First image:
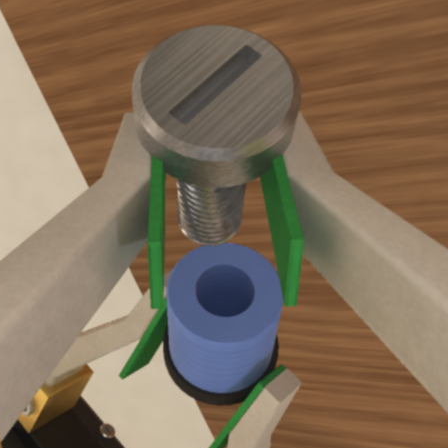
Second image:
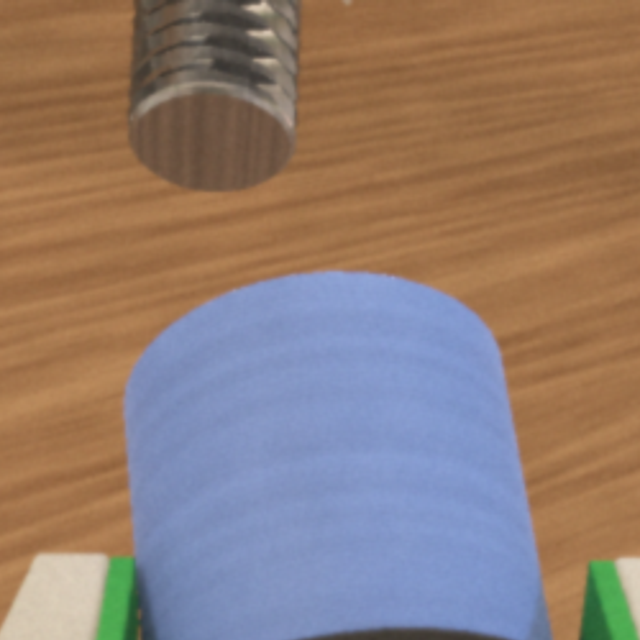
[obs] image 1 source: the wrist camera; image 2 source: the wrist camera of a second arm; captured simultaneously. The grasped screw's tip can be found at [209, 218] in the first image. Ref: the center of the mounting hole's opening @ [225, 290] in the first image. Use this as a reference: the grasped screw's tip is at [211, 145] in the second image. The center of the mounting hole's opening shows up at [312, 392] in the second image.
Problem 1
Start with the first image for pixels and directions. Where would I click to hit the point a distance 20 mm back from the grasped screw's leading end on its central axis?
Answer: [212, 163]
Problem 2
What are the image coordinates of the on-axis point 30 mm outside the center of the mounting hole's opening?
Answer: [232, 201]
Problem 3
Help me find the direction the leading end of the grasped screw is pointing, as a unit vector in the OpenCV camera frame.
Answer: [-0.01, 0.50, 0.86]
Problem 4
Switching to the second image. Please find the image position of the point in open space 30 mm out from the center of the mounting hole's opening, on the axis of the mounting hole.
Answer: [267, 45]
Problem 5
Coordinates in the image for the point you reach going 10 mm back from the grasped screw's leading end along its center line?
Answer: [217, 23]
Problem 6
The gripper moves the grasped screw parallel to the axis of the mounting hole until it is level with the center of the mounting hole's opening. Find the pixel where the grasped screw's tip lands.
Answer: [238, 394]
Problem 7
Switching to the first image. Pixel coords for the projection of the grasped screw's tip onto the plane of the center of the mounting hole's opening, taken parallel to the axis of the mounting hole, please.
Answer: [207, 277]
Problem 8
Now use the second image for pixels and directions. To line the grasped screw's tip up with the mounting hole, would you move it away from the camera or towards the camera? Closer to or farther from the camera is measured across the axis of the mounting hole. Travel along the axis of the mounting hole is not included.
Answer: Away
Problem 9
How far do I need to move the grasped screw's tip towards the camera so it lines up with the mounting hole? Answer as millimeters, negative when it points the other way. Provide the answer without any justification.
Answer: -0.8
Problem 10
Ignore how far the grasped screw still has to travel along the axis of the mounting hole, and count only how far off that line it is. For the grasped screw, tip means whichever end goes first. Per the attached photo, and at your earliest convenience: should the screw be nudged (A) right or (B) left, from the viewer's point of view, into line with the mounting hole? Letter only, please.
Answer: A
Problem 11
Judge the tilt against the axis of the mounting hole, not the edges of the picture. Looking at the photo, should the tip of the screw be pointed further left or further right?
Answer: It should be pointed further right.
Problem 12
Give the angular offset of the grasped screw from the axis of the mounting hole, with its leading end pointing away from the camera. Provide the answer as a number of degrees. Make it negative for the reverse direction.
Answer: +7
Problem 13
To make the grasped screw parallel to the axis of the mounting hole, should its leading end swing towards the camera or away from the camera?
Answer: Towards
